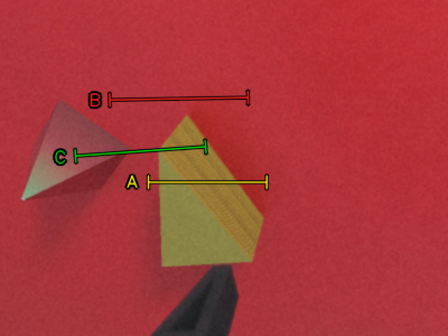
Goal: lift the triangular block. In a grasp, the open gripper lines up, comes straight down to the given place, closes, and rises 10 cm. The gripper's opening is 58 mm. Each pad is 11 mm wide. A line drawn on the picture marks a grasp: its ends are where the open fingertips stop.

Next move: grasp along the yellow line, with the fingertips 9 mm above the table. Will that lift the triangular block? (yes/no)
yes
